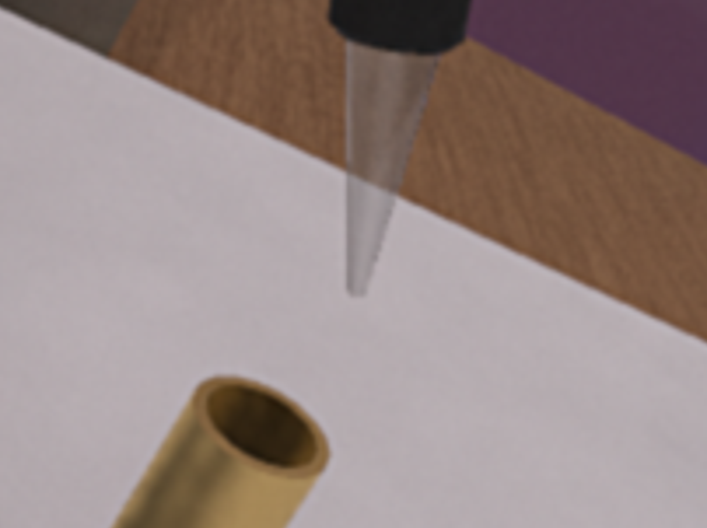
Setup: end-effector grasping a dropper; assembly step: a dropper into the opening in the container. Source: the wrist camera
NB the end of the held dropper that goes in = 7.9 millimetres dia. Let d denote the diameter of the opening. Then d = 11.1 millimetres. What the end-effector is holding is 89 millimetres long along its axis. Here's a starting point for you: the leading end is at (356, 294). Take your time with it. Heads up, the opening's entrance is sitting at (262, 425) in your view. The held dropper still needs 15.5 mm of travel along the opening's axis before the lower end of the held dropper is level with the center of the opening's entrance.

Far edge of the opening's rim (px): (279, 399)
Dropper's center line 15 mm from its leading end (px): (381, 129)
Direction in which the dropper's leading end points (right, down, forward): [-0.18, 0.95, 0.26]
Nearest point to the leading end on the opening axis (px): (348, 289)
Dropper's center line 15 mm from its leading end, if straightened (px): (444, 154)
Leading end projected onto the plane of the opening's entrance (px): (270, 429)

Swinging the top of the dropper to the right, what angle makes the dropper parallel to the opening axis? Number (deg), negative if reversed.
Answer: 22
